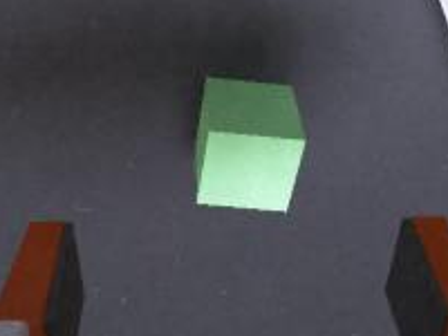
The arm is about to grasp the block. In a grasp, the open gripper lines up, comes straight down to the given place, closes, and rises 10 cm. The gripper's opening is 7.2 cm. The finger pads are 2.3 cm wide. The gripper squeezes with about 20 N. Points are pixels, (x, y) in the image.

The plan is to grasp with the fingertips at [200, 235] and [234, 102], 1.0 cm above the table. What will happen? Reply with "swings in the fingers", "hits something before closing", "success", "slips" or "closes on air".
hits something before closing
